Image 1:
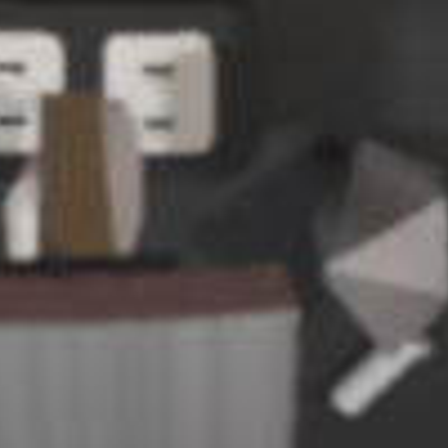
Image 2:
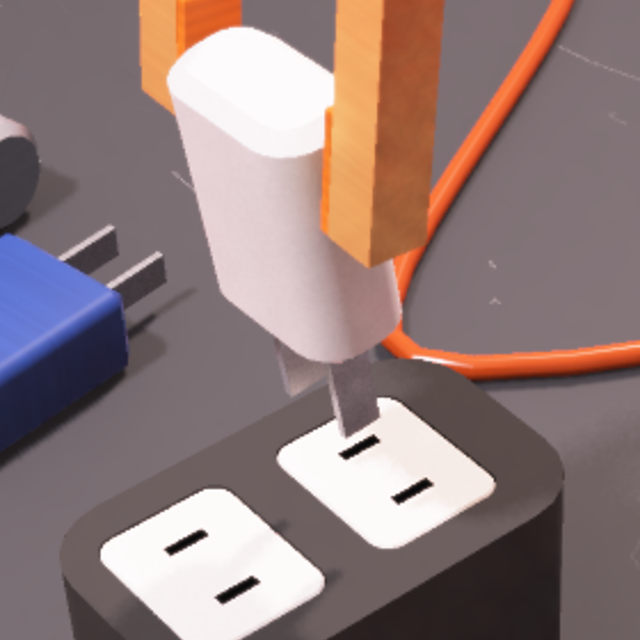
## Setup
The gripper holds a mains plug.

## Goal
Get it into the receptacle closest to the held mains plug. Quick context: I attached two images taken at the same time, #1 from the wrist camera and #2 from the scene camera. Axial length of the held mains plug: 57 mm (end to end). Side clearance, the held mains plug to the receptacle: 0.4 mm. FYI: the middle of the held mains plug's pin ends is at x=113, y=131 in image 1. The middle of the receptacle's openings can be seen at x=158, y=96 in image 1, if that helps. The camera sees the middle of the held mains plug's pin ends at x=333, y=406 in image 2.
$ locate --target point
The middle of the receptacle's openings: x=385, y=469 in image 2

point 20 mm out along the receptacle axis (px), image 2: x=380, y=366
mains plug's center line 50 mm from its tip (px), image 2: x=271, y=123
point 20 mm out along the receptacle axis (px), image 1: x=159, y=133
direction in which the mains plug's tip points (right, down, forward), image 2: [0.10, 0.67, 0.74]
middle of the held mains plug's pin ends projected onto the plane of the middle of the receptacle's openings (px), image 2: x=339, y=497
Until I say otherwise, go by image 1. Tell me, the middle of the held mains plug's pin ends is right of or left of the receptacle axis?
left
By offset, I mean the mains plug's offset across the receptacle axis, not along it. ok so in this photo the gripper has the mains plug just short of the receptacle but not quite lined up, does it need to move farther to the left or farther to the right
farther to the right
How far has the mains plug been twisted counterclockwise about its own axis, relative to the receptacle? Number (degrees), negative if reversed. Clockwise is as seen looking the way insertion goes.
0
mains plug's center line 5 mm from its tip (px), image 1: x=109, y=140
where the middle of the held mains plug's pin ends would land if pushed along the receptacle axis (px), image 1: x=116, y=98
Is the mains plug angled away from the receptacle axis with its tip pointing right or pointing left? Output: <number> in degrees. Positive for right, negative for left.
7
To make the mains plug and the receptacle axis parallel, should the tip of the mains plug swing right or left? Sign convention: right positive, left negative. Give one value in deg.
-7
